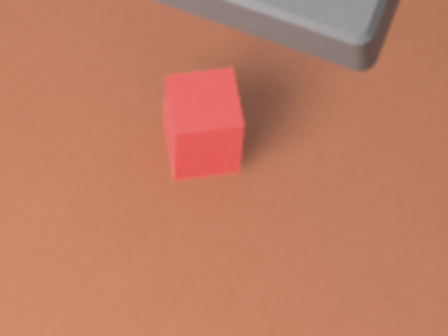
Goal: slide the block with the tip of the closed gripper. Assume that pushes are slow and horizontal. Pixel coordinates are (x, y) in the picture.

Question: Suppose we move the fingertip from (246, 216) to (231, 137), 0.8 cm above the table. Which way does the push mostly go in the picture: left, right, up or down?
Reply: up

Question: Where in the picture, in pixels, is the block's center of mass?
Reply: (202, 124)

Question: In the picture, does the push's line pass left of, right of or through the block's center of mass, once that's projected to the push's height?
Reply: Right of it

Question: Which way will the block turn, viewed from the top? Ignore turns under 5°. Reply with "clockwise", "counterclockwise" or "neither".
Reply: counterclockwise
